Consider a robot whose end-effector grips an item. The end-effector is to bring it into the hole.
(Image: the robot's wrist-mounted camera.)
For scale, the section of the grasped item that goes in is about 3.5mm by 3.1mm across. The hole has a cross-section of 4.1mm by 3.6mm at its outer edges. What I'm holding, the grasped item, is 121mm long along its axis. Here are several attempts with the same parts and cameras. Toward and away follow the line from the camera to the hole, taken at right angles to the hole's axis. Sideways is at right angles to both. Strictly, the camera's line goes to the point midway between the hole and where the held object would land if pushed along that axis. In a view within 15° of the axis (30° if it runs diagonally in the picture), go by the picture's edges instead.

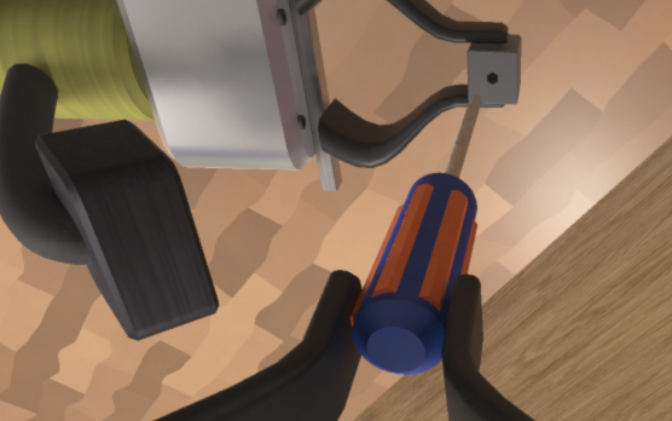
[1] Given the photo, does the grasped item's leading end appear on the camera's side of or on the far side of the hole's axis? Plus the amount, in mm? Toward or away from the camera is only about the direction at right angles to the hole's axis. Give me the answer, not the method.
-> 0.8 mm to the camera's side
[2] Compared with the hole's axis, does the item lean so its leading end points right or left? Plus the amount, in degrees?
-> 0°
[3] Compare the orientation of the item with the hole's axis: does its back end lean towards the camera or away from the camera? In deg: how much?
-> 0°
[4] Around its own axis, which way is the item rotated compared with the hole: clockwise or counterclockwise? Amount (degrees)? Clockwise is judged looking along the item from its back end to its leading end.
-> 11° counterclockwise

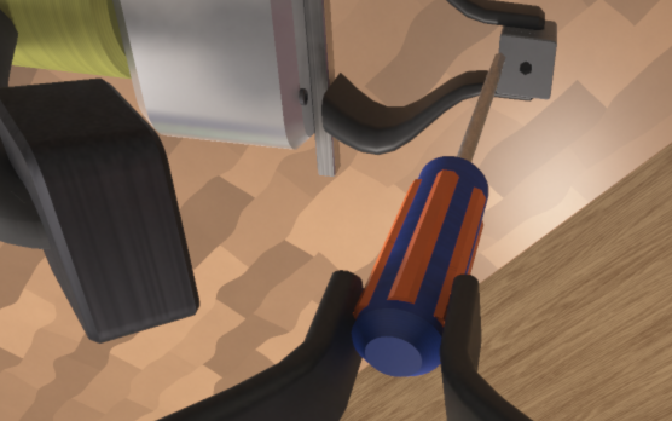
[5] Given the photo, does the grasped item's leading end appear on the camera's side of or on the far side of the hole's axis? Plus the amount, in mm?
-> 2.9 mm to the camera's side
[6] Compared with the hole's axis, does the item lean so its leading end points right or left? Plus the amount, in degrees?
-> 3° right
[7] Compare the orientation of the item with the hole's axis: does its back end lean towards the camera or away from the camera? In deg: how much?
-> 6° away
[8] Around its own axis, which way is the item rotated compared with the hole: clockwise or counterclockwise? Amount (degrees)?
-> 8° clockwise

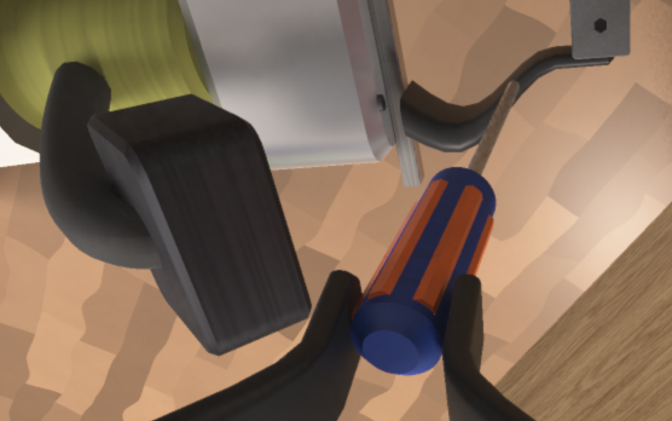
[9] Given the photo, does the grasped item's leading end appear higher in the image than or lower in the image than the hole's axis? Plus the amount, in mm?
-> 16.1 mm lower
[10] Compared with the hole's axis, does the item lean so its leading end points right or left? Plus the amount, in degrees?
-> 6° right
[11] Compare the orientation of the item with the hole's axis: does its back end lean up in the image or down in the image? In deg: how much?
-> 5° down
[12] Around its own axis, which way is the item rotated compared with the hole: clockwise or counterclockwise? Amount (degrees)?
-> 8° counterclockwise

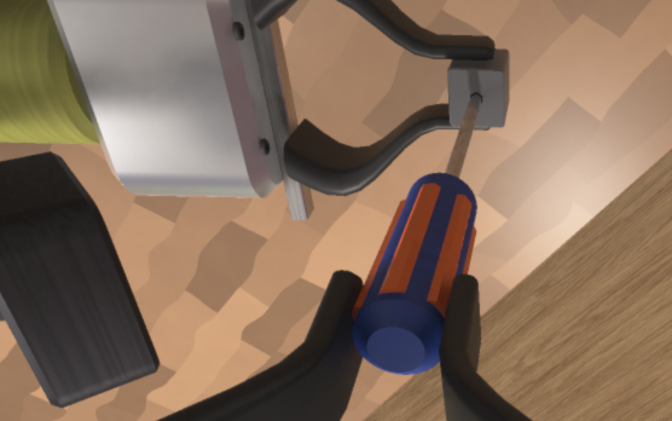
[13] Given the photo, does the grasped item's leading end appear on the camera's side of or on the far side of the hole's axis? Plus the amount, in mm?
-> 0.0 mm
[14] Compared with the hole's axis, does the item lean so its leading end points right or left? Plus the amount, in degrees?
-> 0°
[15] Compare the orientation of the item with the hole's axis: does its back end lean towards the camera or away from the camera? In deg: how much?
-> 0°
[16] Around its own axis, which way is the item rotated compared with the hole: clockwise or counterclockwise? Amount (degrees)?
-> 0°

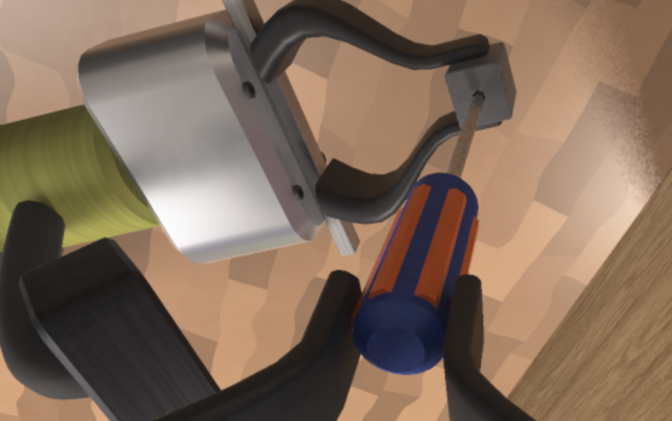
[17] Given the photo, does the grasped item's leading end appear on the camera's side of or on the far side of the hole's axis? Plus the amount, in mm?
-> 0.0 mm
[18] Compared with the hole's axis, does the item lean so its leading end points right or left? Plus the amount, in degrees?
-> 0°
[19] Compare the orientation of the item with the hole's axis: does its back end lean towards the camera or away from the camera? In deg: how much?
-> 0°
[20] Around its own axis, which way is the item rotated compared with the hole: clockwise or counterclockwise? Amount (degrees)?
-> 2° counterclockwise

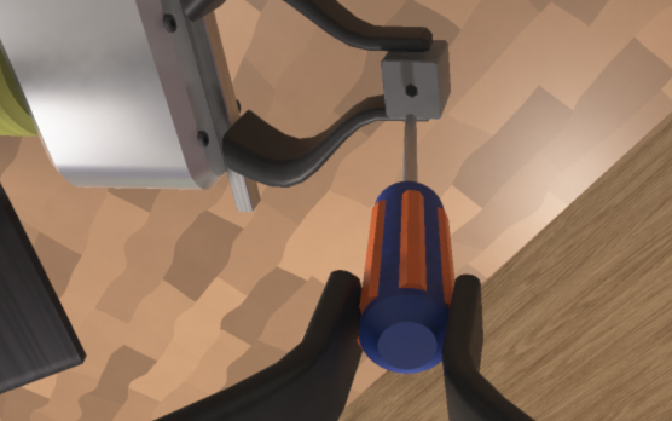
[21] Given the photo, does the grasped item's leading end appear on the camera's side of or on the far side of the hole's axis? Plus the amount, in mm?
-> 5.9 mm to the far side
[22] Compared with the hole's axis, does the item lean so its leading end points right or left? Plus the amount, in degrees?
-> 7° left
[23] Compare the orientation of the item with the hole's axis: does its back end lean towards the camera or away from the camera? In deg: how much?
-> 9° towards
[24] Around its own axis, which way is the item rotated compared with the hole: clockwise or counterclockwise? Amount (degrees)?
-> 18° clockwise

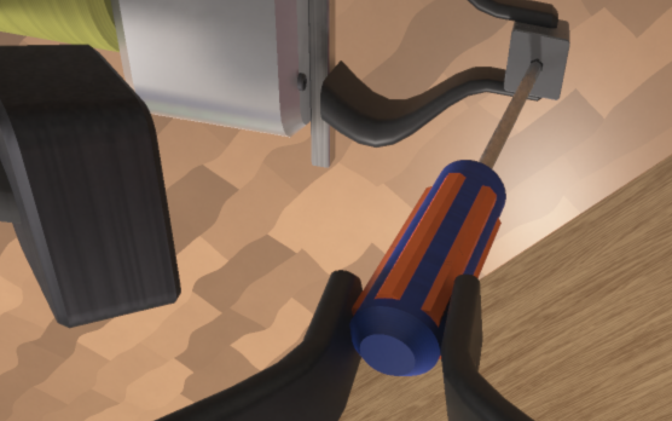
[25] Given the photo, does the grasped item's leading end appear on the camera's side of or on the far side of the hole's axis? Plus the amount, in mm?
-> 0.0 mm
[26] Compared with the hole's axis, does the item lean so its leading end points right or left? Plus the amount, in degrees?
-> 9° right
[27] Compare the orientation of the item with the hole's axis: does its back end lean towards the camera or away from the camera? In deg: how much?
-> 7° away
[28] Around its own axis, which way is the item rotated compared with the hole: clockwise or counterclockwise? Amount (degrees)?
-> 9° counterclockwise
